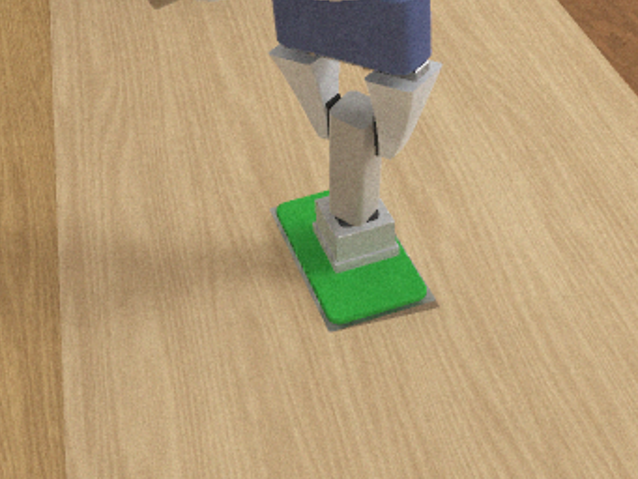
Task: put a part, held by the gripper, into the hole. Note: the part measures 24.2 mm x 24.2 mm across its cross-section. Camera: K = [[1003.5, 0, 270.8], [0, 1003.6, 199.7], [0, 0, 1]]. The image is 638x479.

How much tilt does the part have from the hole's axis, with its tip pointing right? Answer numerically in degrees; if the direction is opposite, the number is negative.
-2.8
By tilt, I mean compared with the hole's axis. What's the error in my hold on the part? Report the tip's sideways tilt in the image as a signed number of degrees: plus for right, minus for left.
-2.8°
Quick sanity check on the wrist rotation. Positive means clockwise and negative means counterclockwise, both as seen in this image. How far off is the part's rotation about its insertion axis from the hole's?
-34.9°
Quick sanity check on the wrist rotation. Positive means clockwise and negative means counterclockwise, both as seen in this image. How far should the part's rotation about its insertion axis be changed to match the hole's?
34.9°
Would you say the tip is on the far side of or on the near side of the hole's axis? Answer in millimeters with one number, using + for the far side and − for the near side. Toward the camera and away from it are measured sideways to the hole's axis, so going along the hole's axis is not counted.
0
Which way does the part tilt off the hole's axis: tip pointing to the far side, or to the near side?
far side
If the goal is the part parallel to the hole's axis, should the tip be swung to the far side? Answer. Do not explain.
no
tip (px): (354, 207)
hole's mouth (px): (354, 210)
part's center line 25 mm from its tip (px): (354, 179)
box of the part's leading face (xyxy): [326, 186, 381, 229]
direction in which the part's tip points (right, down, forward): [0.04, 0.65, 0.76]
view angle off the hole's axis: 47.7 degrees
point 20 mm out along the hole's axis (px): (353, 185)
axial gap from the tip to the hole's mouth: 2 mm
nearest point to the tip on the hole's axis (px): (354, 207)
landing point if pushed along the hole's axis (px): (354, 210)
